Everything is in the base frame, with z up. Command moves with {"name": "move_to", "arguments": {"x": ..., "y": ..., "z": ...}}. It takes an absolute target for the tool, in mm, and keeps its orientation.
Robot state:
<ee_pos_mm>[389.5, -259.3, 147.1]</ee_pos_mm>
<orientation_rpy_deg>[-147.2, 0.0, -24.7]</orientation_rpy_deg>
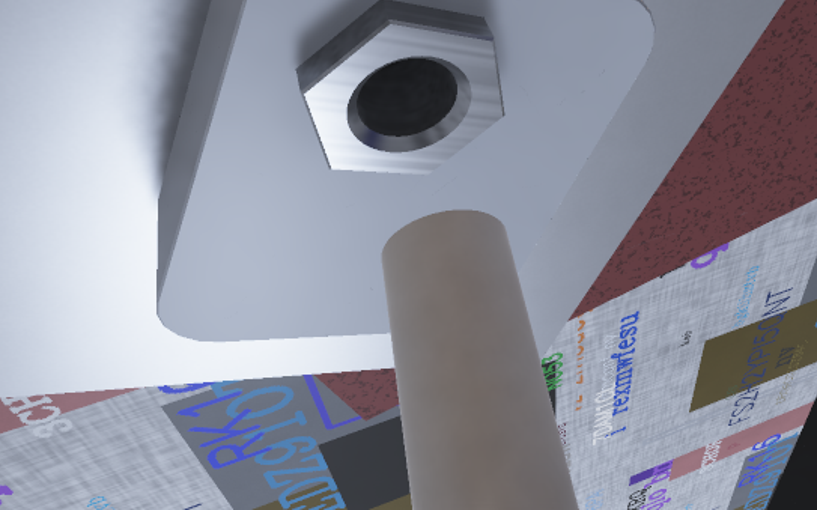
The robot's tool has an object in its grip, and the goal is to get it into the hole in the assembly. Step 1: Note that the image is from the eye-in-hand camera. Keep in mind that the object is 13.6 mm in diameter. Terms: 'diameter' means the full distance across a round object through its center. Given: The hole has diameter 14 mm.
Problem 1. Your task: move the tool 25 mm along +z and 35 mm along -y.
{"name": "move_to", "arguments": {"x": 389.5, "y": -294.3, "z": 172.1}}

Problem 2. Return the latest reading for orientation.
[-147.2, 0.0, -24.7]

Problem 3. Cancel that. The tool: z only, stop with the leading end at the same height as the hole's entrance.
{"name": "move_to", "arguments": {"x": 389.5, "y": -259.3, "z": 120.2}}
